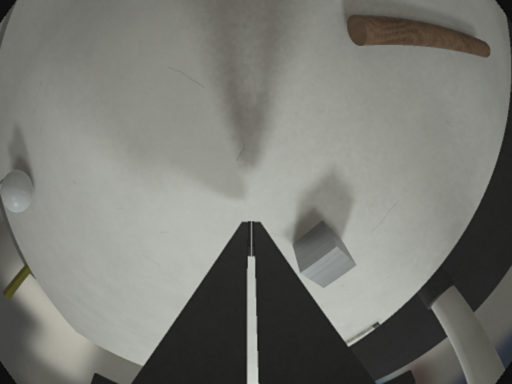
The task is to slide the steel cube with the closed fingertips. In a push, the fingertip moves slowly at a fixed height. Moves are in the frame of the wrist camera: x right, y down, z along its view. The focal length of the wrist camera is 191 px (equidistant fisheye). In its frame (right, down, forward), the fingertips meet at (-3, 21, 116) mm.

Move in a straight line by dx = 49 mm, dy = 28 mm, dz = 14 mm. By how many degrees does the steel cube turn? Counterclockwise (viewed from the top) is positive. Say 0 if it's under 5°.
0

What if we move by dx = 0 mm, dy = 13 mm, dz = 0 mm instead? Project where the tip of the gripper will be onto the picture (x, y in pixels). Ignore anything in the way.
(251, 246)
